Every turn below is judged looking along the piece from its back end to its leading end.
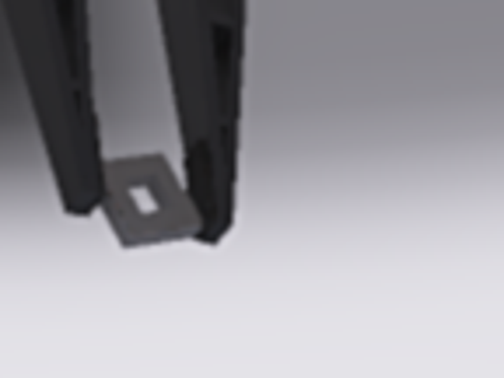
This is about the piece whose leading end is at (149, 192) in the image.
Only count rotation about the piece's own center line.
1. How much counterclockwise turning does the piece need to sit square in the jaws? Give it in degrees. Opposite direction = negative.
23

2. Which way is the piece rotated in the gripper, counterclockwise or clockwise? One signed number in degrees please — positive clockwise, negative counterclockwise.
23
